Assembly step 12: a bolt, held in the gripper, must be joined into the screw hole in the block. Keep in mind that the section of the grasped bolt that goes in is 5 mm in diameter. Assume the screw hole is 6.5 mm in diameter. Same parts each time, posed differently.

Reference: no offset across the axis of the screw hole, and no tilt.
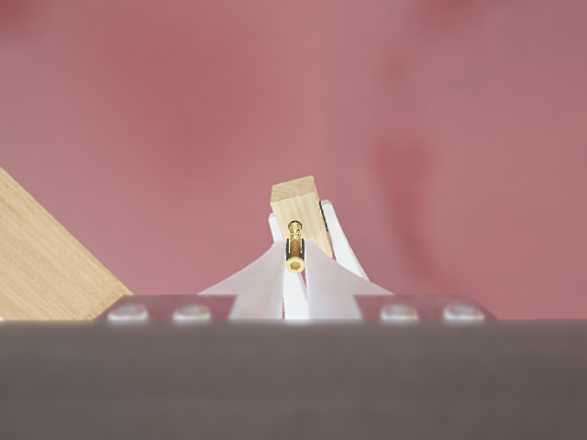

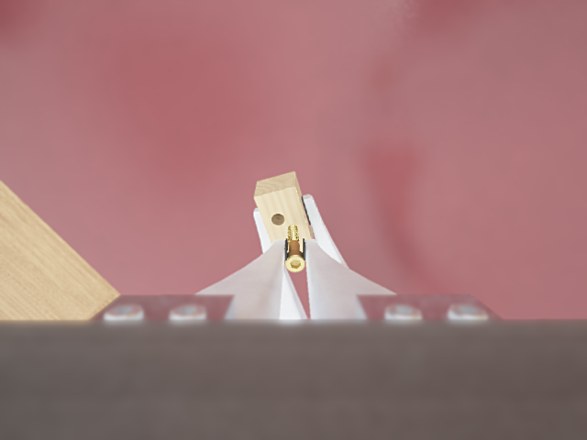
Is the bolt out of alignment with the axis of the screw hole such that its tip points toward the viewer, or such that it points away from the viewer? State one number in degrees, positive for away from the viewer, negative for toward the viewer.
2.3
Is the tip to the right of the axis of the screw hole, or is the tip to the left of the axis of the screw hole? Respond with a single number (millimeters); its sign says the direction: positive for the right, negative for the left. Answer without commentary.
6.8
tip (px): (292, 228)
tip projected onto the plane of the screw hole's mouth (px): (292, 219)
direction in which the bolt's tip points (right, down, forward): [-0.04, -0.44, 0.90]

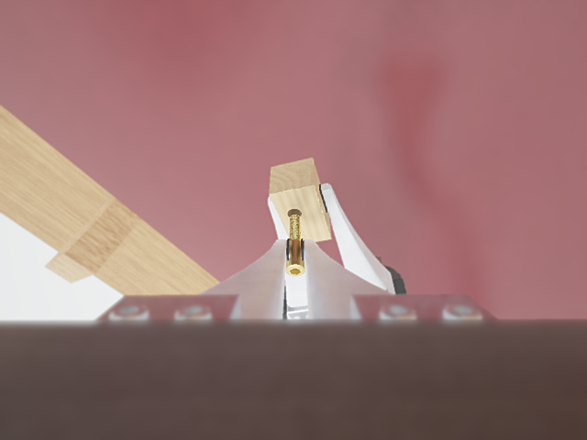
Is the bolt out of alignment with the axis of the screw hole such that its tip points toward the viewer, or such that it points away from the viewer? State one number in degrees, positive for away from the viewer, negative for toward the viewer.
0.3
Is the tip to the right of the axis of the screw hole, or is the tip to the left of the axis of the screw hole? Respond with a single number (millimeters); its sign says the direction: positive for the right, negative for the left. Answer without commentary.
0.3
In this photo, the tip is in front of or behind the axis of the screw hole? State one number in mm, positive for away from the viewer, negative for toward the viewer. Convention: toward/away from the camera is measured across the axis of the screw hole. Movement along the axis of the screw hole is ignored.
0.1
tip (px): (295, 218)
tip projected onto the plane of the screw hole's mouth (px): (295, 214)
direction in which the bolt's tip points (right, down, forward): [0.00, -0.72, 0.70]

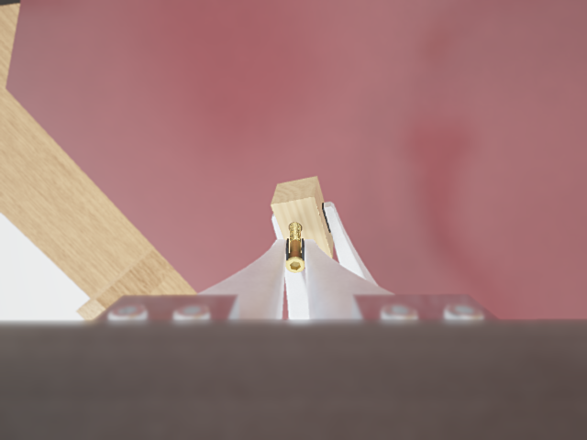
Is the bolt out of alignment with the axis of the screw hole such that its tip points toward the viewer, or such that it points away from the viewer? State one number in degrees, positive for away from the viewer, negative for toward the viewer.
6.1
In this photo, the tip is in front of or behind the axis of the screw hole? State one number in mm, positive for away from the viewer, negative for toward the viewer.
-1.3
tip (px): (295, 226)
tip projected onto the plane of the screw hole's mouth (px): (295, 225)
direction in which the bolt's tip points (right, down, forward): [0.00, -0.50, 0.87]

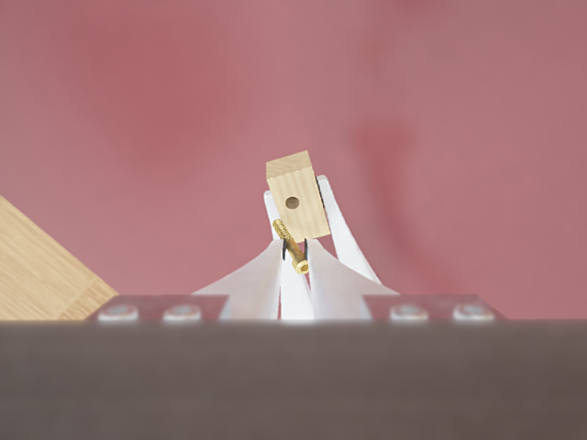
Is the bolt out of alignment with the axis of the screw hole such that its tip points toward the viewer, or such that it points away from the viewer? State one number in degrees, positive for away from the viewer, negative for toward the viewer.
-10.5
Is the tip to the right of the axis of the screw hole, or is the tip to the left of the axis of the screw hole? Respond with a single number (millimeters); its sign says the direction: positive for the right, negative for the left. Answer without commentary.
-7.9
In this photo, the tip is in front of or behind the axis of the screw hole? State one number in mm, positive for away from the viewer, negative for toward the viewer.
7.4
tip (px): (276, 222)
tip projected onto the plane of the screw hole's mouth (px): (276, 219)
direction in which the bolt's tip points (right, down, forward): [-0.41, -0.60, 0.69]

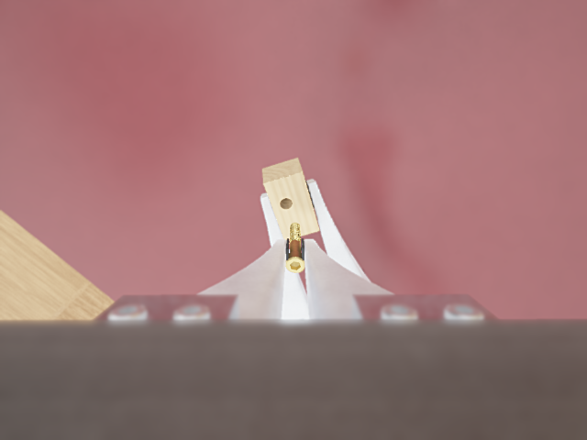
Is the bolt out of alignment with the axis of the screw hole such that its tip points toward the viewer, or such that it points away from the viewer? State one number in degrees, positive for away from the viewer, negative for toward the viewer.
2.0
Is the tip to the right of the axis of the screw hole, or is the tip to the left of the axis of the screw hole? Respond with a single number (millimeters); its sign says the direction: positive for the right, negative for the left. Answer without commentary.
2.0
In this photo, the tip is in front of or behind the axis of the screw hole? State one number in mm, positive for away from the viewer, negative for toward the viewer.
0.5
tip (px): (295, 226)
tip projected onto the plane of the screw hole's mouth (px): (290, 203)
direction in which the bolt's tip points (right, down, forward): [0.00, -0.50, 0.87]
